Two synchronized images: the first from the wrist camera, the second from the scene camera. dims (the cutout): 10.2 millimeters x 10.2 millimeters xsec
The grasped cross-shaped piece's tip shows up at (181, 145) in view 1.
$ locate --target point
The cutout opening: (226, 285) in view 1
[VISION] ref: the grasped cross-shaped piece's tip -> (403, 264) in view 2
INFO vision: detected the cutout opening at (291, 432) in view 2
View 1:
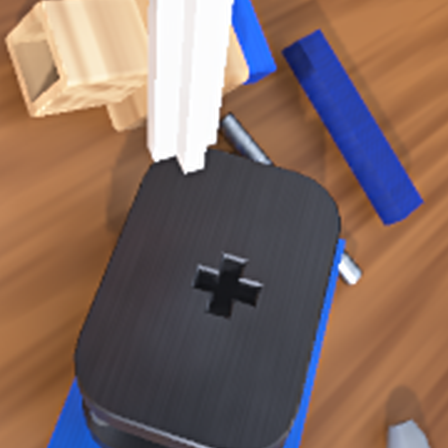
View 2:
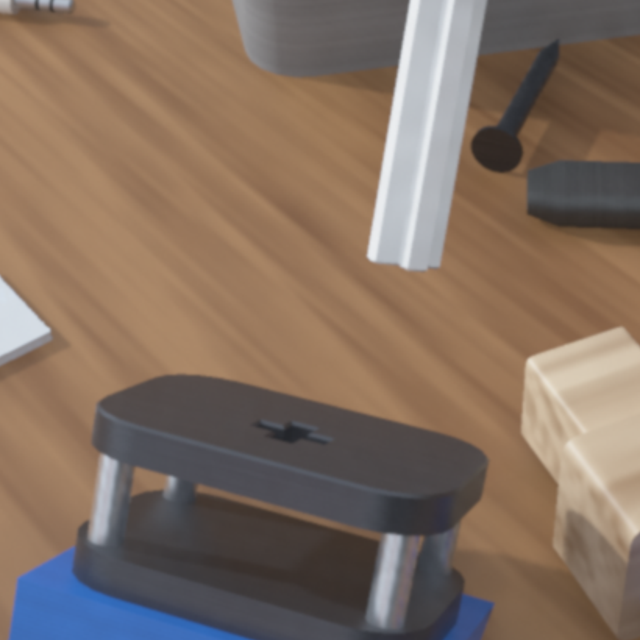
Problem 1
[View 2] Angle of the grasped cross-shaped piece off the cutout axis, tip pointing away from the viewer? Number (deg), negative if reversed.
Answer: 1
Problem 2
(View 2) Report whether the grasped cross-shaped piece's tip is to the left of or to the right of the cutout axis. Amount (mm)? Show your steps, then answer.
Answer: Tip at (403, 264), cutout at (291, 432)
Gap along the axis ≈ 24.3 mm
Pushed straight in, it lands at (372, 431)
Its miss has a component of 79.2 px to the right
Scale that way ≈ 7.17 px/mm
Offset = 79.2 / 7.17 = 11.0 mm
Answer: 11.0 mm right
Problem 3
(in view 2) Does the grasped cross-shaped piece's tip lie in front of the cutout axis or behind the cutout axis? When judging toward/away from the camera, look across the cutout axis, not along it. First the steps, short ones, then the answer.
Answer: View 2: tip at (403, 264), cutout at (291, 432)
View 1: tip at (181, 145), cutout at (226, 285)
Let g be the gap along the axis, d the offset away from view 2's camera, and s the offset to the right in view 2
s ≈ 11.0 mm
In view 2 it looks 25.5 mm out along the axis: 0.97 g + 0.26 d - 0.01 s = 25.5
In view 1 it looks -9.8 mm across the axis (right is positive): -0.99 d - 0.15 s = -9.8
Solving: g = 24.2 mm, d = 8.2 mm
Answer: behind
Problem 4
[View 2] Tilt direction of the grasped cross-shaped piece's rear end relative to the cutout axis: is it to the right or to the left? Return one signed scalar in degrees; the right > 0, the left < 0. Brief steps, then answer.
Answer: Tip at (403, 264)
30 mm back along its center line: (440, 48)
If it were straight, that would be at (442, 49)
The difference has a component of 2.3 px to the left
At about 7.39 px/mm, that's 2.3 / 7.39 = 0.3 mm
Its rear end leans asin(0.3 / 30) = 1° that way, so its tip points to the right
Answer: -1
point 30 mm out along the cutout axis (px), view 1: (240, 191)
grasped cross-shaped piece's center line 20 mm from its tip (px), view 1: (186, 61)
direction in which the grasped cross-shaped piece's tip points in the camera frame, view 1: [0.00, 0.59, 0.80]
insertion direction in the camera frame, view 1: [0.00, 0.60, 0.80]
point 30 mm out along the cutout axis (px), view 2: (329, 217)
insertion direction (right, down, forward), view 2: [-0.17, 0.97, 0.19]
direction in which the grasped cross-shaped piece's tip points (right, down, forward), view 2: [-0.16, 0.97, 0.20]
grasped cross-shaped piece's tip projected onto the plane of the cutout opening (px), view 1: (178, 224)
